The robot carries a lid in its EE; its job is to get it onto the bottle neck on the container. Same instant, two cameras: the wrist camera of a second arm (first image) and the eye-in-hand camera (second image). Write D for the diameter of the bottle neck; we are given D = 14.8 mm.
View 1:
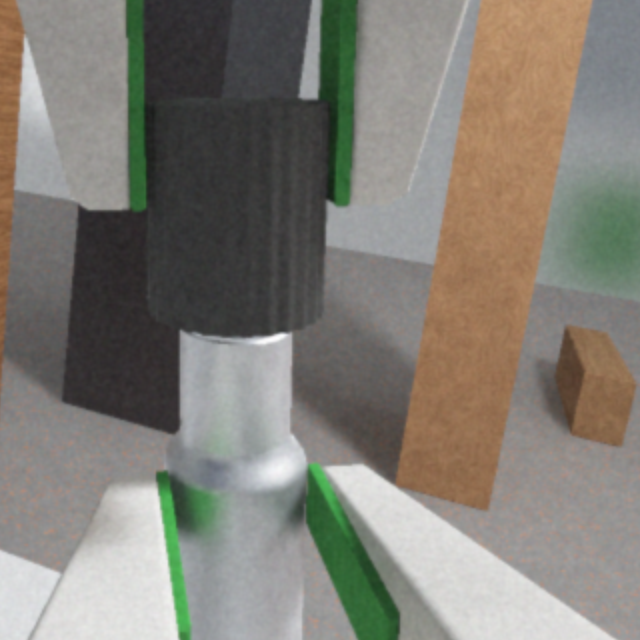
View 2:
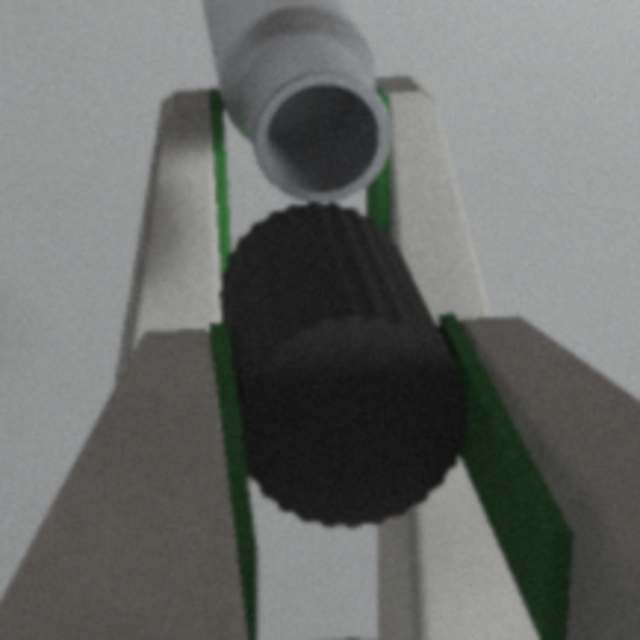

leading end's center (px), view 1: [234, 307]
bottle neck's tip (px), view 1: [235, 322]
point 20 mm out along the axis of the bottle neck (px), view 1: [236, 172]
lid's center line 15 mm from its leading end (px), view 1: [235, 175]
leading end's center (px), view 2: [313, 290]
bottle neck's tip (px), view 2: [323, 138]
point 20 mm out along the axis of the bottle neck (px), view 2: [357, 219]
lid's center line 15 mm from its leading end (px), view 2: [337, 372]
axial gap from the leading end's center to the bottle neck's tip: 6.7 mm
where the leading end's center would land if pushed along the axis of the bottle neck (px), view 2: [304, 260]
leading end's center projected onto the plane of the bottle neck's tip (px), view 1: [234, 363]
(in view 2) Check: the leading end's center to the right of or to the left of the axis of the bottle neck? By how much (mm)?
6.2 mm left
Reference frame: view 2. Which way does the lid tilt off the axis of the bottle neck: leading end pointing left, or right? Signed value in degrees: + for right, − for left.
0
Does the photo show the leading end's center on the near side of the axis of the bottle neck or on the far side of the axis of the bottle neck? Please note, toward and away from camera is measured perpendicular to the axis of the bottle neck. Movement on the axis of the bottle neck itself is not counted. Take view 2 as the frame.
far side
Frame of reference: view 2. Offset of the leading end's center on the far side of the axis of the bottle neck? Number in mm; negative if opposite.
12.5
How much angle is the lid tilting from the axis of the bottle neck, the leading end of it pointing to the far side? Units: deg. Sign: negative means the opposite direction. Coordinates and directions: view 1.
0
